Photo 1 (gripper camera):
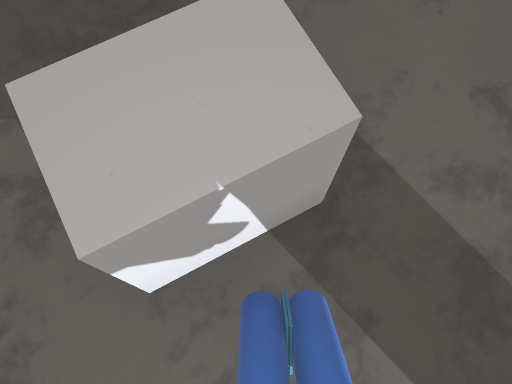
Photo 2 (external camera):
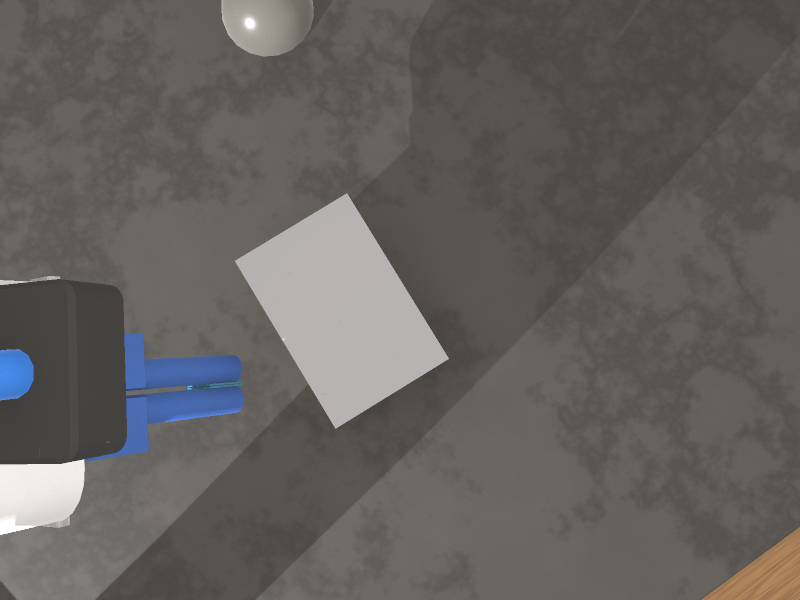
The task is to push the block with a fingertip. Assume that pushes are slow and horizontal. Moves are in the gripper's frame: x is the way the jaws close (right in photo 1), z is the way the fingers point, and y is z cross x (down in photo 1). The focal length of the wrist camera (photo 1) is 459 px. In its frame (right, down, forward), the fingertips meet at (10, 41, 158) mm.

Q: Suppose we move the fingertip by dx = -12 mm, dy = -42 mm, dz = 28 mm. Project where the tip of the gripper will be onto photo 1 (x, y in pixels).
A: (247, 174)

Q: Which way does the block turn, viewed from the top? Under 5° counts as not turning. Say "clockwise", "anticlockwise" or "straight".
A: anticlockwise
